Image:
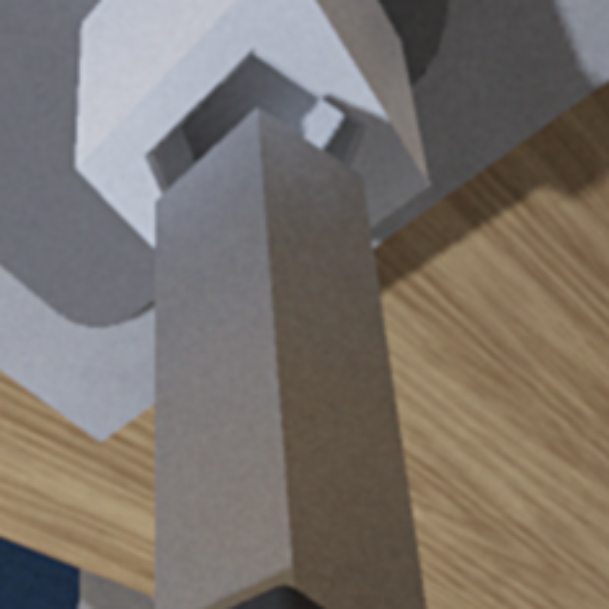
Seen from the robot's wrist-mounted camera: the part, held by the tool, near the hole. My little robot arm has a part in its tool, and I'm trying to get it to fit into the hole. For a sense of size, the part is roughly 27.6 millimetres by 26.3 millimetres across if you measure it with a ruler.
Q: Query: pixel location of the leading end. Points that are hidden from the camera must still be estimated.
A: (256, 215)
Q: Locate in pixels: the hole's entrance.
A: (254, 177)
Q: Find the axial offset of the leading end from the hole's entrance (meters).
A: 0.008
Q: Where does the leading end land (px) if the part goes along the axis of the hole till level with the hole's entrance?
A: (253, 176)
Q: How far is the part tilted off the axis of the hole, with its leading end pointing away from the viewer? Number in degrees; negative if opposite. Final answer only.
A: 0
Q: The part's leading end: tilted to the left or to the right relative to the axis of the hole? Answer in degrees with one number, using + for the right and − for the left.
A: 0
